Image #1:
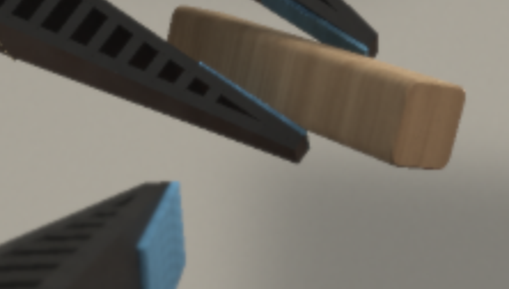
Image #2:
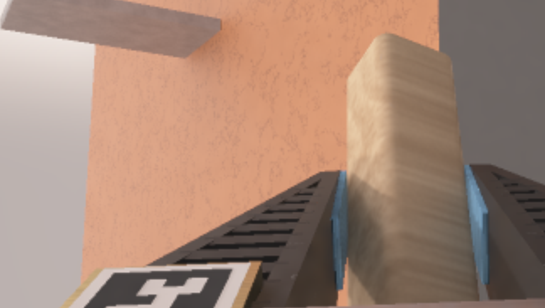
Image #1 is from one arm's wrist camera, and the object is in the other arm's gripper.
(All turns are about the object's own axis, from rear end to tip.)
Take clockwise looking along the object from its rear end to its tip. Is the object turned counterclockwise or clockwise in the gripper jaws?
clockwise
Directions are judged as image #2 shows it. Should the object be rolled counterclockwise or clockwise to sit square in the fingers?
counterclockwise
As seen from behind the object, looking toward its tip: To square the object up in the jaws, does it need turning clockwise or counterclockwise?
counterclockwise
